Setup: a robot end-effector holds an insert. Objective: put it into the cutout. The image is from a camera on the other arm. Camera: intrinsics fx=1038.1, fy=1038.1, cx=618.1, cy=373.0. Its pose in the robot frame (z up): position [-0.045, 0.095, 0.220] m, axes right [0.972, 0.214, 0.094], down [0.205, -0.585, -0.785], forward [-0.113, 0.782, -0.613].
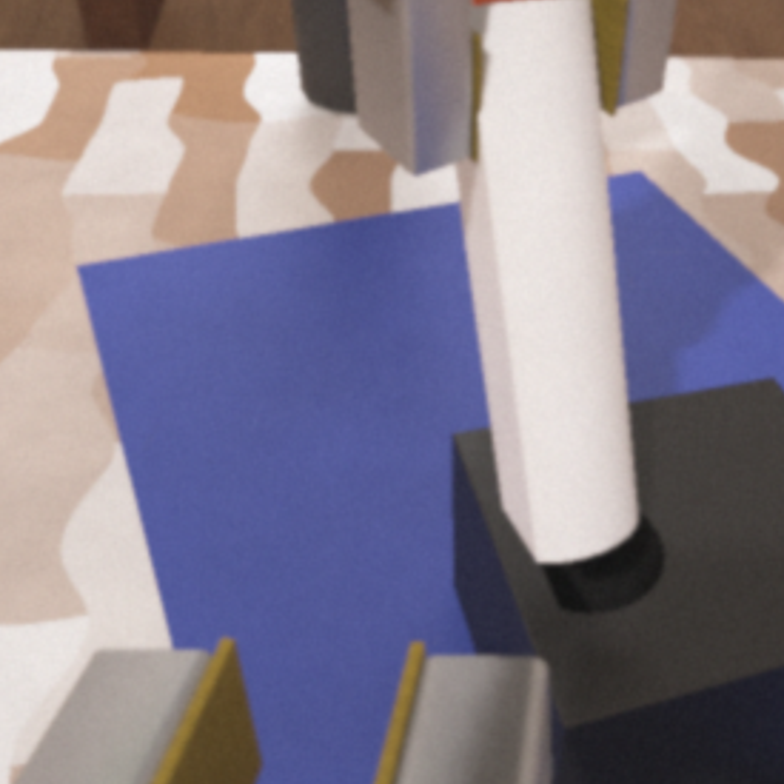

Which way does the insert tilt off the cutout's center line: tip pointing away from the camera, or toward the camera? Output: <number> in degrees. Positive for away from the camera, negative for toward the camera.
-18

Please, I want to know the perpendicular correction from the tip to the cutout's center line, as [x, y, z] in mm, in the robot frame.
[4.0, 9.7, 0.0]

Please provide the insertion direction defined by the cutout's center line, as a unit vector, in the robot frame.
[0.00, 0.00, -1.00]

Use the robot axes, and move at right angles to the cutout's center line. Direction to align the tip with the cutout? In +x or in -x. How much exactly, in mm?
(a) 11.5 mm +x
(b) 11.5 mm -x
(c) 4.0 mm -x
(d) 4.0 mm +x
d

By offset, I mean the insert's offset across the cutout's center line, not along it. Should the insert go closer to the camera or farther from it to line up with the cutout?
Farther

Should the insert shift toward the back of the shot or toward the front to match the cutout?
Toward the back

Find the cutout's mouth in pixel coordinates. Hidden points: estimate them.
(586, 550)

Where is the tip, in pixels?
(561, 522)

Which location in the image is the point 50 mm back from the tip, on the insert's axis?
(531, 274)

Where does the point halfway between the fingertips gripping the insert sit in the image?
(518, 115)

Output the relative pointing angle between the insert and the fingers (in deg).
27°

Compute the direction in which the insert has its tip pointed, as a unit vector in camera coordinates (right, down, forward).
[0.09, 0.93, 0.34]

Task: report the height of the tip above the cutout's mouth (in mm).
17.0 mm

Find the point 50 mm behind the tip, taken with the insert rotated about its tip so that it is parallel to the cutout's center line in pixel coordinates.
(579, 312)

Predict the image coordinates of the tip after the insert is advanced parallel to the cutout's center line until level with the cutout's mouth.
(556, 579)
